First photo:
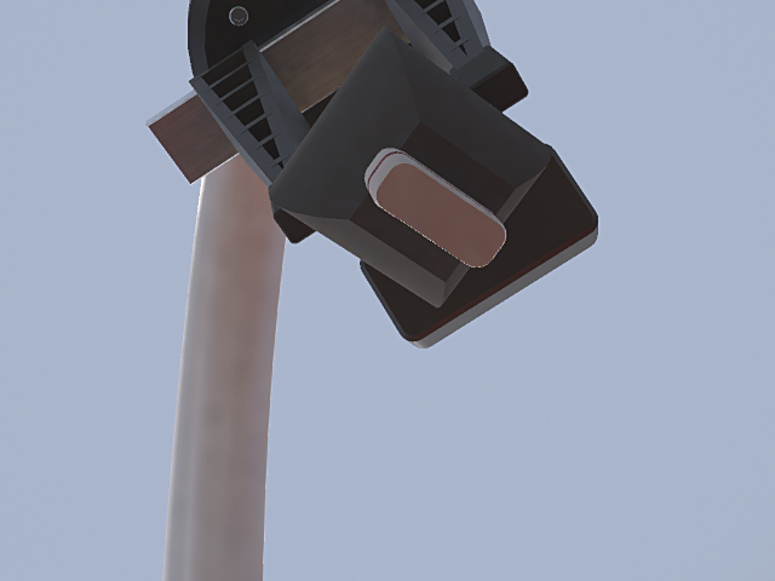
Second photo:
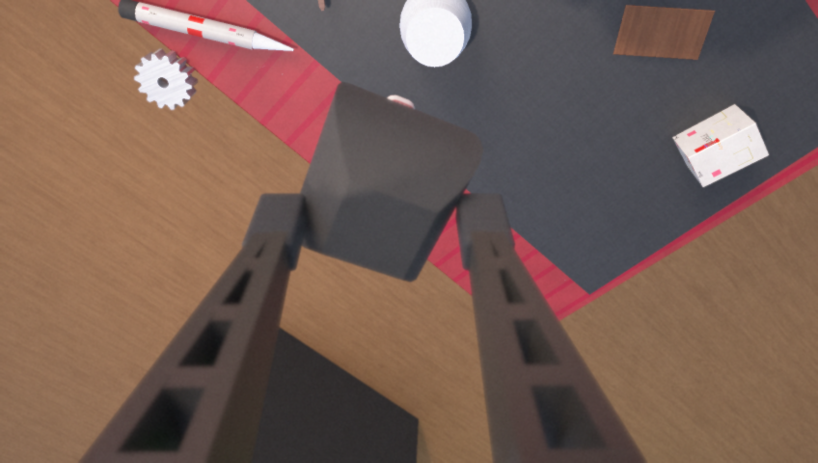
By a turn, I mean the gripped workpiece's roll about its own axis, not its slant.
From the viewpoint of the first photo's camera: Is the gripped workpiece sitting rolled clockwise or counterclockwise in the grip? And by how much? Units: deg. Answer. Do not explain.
counterclockwise, 22 deg
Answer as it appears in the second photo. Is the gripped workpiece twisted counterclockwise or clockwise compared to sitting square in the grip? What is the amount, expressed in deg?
clockwise, 22 deg
